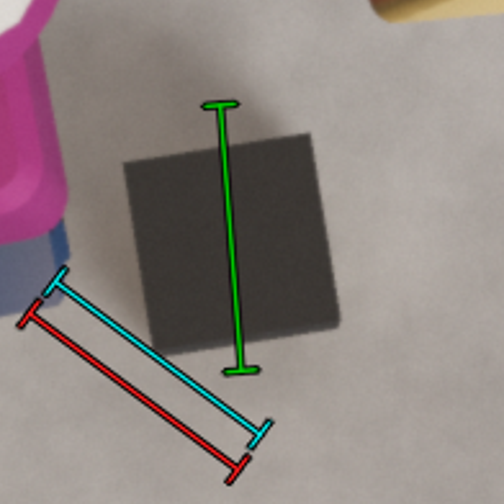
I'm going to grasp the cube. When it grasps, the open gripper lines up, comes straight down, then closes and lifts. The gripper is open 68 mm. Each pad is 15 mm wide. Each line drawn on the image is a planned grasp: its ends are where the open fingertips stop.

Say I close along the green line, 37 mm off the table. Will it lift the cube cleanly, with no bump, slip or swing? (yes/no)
yes
